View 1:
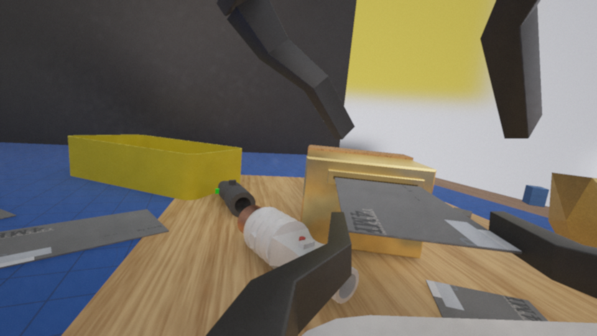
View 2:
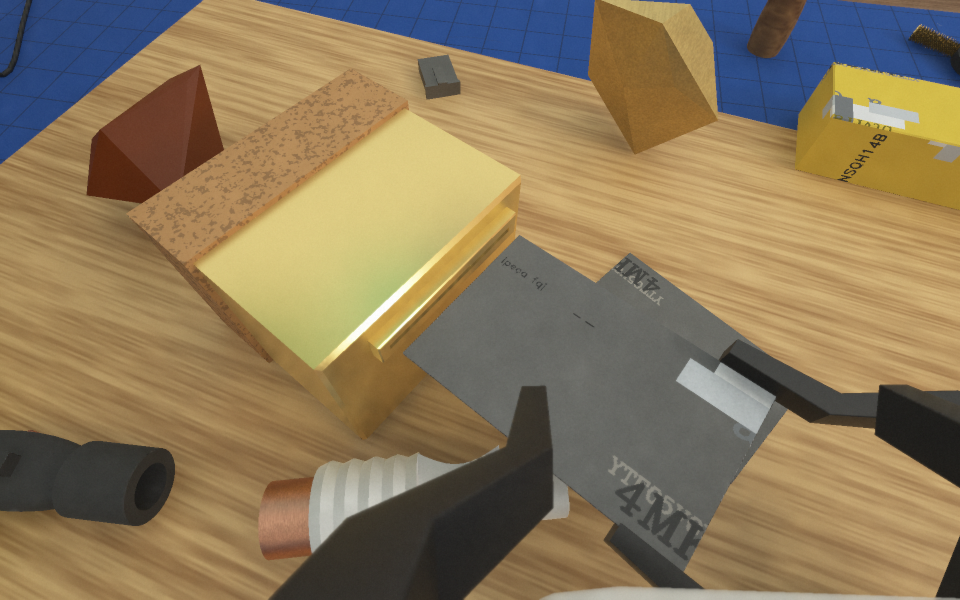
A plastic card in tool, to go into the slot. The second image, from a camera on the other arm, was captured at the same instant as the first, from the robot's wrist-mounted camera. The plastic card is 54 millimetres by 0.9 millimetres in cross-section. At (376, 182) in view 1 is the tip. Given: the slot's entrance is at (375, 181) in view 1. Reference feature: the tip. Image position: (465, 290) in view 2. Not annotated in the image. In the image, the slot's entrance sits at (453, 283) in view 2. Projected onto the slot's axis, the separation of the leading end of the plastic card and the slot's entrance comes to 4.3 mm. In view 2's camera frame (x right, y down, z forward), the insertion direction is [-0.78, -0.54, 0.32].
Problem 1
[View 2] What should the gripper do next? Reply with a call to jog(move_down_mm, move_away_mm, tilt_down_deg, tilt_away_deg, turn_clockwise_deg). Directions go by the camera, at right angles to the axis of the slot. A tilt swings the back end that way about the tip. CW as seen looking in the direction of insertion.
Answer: jog(0.4, 0.4, 0, 0, 0)
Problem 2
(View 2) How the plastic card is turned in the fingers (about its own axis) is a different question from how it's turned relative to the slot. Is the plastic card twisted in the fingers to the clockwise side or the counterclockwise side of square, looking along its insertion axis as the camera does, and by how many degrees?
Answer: the clockwise side, 7 degrees
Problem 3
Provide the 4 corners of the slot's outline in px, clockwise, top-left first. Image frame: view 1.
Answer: (333, 175), (417, 185), (417, 188), (333, 179)
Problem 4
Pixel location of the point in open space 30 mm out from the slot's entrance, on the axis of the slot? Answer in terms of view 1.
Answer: (385, 193)
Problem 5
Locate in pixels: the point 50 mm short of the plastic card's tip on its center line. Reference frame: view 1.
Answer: (398, 206)
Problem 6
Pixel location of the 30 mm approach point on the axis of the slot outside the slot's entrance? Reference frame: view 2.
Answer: (533, 340)
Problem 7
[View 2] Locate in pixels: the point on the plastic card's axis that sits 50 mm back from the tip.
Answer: (607, 390)
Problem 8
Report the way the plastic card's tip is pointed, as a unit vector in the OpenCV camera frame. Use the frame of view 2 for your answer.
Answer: [-0.77, -0.55, 0.32]
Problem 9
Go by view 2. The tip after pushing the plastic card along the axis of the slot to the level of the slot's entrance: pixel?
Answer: (454, 282)
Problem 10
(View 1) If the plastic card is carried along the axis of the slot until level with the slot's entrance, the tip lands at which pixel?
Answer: (375, 181)
